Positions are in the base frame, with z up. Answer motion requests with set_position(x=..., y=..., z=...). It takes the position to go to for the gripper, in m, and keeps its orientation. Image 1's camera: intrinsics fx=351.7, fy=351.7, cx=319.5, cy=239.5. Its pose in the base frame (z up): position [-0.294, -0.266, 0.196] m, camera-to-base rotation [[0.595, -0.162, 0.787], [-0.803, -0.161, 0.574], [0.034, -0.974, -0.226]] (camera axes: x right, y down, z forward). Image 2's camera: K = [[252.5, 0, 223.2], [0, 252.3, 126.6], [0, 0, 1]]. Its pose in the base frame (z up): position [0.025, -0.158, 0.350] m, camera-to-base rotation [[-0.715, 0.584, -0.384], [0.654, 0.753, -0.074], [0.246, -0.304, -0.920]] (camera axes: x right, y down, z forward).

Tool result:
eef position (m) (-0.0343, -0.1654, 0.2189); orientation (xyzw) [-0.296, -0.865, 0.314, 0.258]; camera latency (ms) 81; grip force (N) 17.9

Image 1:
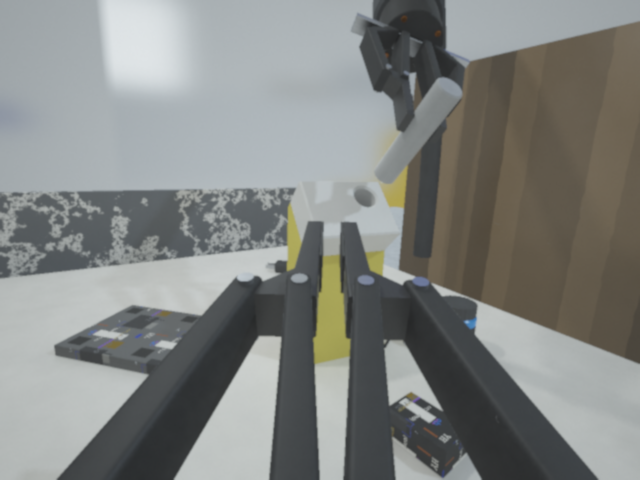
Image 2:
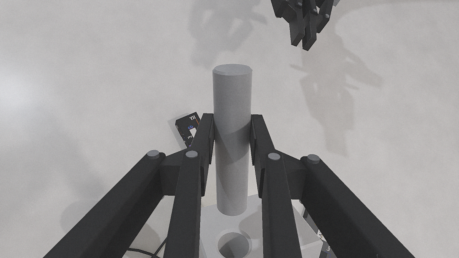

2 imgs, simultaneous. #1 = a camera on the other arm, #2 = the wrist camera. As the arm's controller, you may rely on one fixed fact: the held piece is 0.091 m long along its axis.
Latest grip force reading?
17.9 N

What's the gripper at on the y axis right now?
-0.1654
